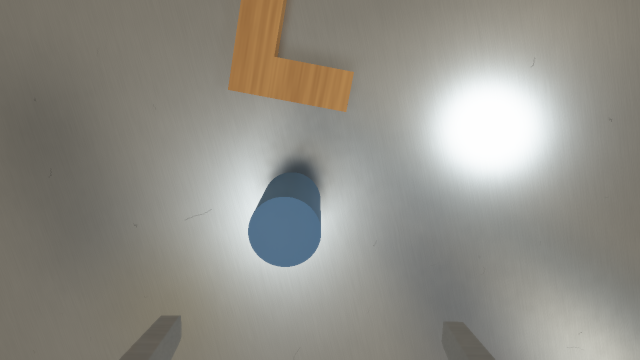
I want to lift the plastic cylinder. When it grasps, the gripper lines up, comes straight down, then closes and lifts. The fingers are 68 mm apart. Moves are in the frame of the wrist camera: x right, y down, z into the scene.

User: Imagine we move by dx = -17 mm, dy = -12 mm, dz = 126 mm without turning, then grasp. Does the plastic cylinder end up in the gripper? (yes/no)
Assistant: yes
